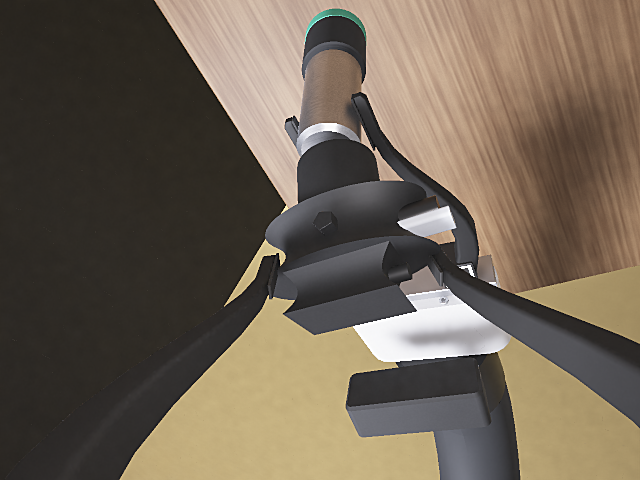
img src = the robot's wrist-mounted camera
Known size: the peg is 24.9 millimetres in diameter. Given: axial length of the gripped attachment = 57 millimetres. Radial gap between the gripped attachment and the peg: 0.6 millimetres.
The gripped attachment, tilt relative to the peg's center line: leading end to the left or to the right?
Left
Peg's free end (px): (328, 151)
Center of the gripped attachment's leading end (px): (336, 168)
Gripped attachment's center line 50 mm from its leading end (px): (348, 289)
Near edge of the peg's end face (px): (329, 130)
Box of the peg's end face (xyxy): [301, 130, 355, 170]
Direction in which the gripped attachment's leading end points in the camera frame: [-0.05, -0.83, 0.55]
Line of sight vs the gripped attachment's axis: 47 deg
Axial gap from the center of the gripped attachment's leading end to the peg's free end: 9 mm
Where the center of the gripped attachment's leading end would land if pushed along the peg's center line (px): (337, 151)
